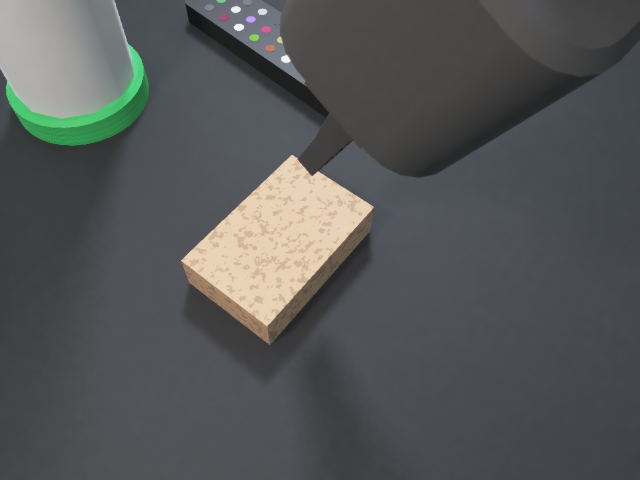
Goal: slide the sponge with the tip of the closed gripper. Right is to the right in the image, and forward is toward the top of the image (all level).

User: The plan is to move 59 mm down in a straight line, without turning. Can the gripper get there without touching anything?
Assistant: No
